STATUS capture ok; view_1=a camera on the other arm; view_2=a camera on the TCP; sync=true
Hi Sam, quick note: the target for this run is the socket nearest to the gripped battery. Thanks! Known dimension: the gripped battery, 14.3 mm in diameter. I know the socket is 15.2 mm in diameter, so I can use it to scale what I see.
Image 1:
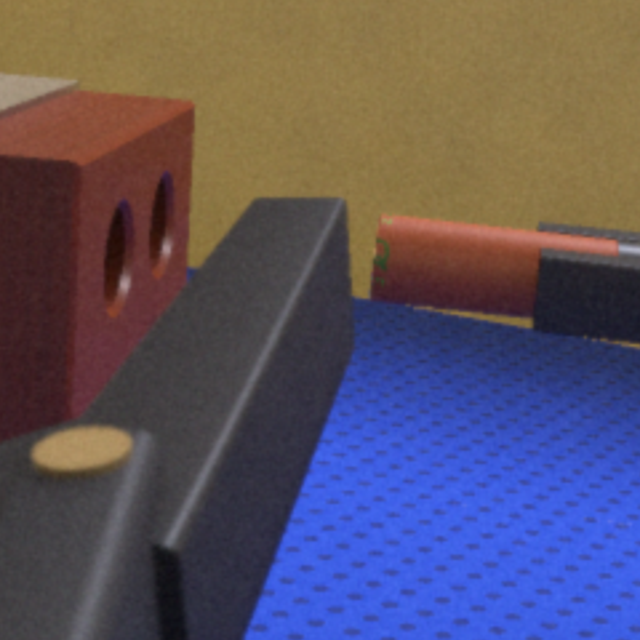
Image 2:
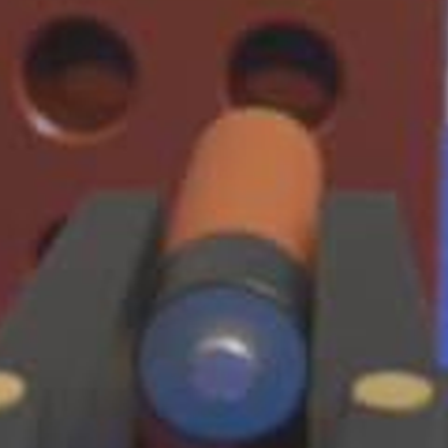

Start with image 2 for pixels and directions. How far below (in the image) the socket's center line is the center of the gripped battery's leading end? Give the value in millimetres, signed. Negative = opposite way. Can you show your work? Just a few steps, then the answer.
Tip at (256, 170), socket at (282, 84)
Gap along the axis ≈ 34.1 mm
Pushed straight in, it lands at (281, 101)
Its miss has a component of 17.1 px toward the bottom of the picture
Scale that way ≈ 7.45 px/mm
Offset = 17.1 / 7.45 = 2.3 mm
Final answer: 2.3
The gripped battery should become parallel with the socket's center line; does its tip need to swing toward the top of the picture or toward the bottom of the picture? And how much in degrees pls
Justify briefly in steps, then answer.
Tip at (256, 170)
50 mm back along its center line: (222, 365)
If it were straight, that would be at (191, 344)
The difference has a component of 20.7 px toward the bottom of the picture
At about 12.02 px/mm, that's 20.7 / 12.02 = 1.7 mm
Its rear end leans asin(1.7 / 50) = 2° that way, so its tip points toward the top of the picture
Final answer: down, 2°
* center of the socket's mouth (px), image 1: (162, 225)
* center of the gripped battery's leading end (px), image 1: (374, 257)
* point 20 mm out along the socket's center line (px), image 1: (287, 236)
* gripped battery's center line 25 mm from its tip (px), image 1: (528, 274)
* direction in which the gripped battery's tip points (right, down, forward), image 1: [-0.99, -0.11, -0.09]
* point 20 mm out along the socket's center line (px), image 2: (268, 120)
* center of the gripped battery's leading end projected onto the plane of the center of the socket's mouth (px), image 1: (161, 239)
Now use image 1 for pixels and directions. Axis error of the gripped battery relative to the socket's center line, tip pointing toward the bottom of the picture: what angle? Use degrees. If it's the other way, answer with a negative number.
-1
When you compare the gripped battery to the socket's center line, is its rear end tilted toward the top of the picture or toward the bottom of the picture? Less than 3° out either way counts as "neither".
neither
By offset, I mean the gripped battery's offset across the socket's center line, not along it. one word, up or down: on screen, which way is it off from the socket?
down
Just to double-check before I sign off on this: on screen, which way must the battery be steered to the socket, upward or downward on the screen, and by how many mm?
Upward, 2.3 mm
